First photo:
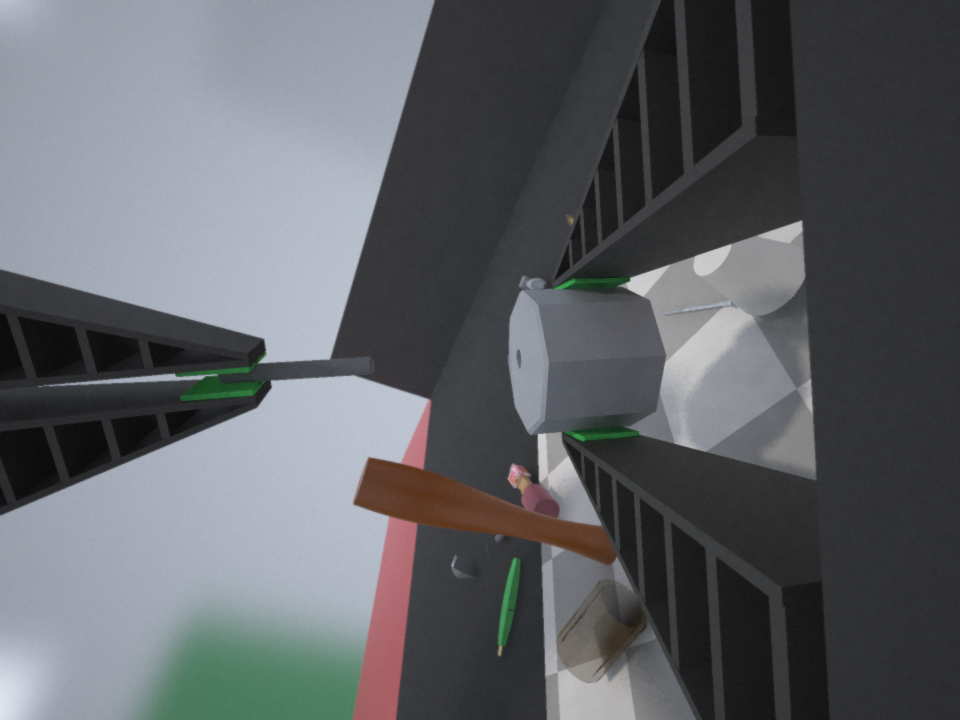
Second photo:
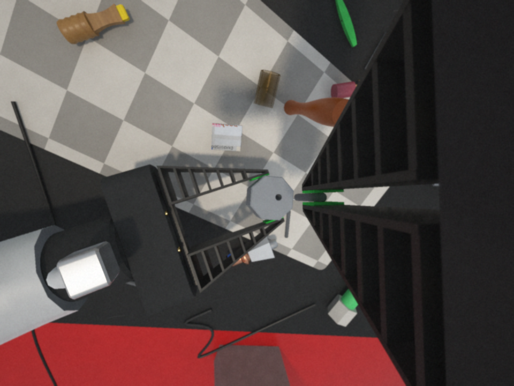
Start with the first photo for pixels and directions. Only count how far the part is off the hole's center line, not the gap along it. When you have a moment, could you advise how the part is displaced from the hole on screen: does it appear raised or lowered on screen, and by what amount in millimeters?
Raised, 0.6 mm

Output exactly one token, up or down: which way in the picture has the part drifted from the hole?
up

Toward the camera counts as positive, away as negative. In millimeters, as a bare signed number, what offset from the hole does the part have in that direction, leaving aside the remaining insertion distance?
-2.1
